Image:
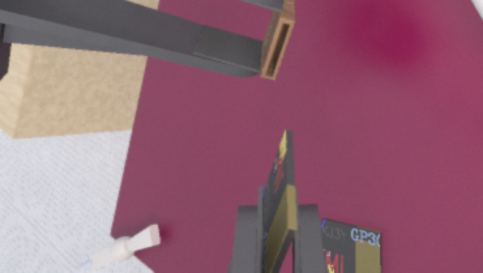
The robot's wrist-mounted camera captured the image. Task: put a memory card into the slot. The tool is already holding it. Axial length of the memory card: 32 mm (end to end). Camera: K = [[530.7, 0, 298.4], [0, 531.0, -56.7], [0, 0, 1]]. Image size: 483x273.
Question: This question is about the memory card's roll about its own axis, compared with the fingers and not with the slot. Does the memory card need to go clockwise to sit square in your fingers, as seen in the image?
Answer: No

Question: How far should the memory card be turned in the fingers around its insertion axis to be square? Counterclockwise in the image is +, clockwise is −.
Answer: 16.1°

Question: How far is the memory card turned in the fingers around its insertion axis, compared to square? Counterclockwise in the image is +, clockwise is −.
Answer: -16.1°
